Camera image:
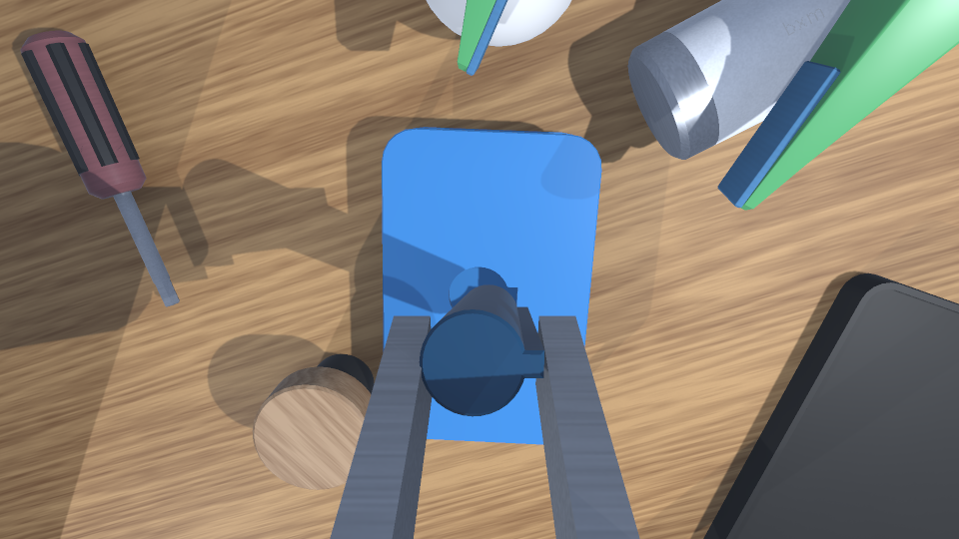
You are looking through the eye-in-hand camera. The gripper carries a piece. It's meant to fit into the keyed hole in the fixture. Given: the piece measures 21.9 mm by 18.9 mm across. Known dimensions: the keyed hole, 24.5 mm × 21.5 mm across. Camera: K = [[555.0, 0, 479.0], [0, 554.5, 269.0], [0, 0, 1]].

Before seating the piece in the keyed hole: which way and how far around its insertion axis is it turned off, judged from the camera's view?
counterclockwise 2°
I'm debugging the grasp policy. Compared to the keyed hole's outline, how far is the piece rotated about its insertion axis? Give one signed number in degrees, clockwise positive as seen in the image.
-2°
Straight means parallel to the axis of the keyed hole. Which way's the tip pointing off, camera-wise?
Away from the camera.
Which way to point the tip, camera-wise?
Toward the camera.
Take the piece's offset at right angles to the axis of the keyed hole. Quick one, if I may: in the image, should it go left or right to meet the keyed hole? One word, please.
left
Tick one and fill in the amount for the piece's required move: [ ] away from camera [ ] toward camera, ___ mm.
Away from camera, 1.2 mm
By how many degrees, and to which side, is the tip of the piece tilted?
2° to the right
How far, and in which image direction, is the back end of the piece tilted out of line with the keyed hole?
2° to the left
